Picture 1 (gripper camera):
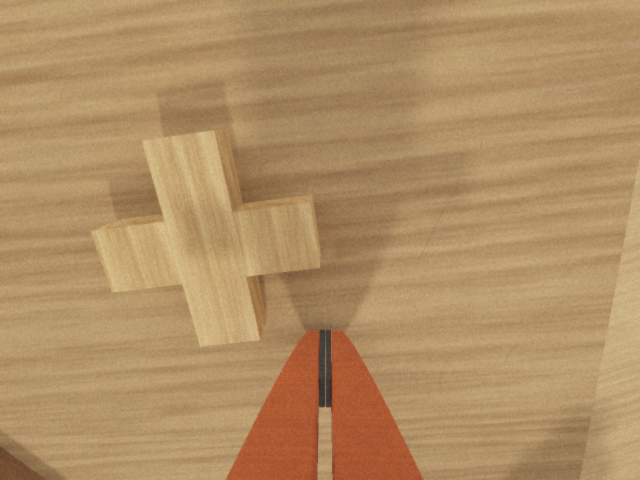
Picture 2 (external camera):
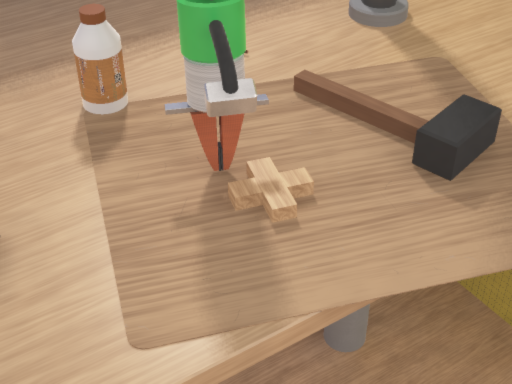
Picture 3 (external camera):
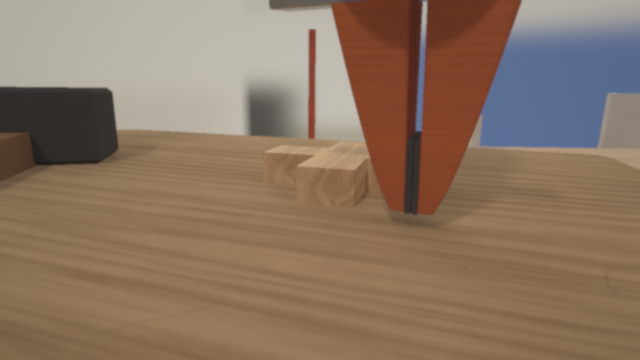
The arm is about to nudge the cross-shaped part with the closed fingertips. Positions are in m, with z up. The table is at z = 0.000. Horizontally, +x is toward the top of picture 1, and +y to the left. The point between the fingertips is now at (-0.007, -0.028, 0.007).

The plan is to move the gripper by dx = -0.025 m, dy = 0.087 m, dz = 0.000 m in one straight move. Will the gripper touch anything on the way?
No
